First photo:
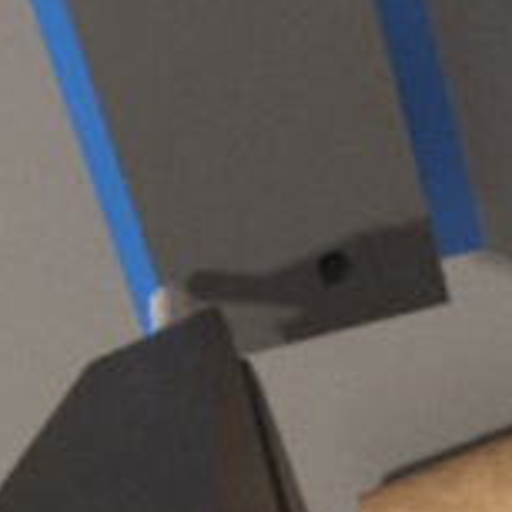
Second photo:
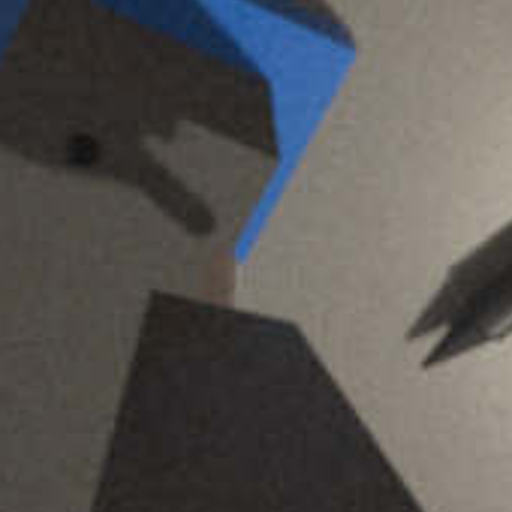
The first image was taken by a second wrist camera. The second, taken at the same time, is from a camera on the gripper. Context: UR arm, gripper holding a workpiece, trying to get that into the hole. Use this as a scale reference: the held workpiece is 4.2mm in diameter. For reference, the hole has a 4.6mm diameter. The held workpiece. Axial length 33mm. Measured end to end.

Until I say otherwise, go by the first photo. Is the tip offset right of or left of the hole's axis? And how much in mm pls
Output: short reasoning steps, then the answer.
Tip at [168, 302], hole at [334, 267]
Gap along the axis ≈ 5.1 mm
Pushed straight in, it lands at [168, 281]
Its miss has a component of 166.0 px left
Scale that way ≈ 8.05 px/mm
Offset = 166.0 / 8.05 = 20.6 mm
=> 20.6 mm left

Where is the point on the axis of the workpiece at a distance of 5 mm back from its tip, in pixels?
[169, 321]

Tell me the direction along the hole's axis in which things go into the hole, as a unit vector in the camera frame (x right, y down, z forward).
[0.00, -0.29, 0.96]

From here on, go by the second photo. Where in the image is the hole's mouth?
[81, 151]

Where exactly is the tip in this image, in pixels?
[222, 266]

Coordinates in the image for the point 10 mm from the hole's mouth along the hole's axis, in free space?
[72, 188]

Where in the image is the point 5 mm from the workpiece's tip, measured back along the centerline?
[220, 289]

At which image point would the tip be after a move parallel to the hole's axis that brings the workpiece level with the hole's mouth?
[222, 245]

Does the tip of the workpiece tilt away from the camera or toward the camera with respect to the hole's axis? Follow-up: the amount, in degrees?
1 deg toward
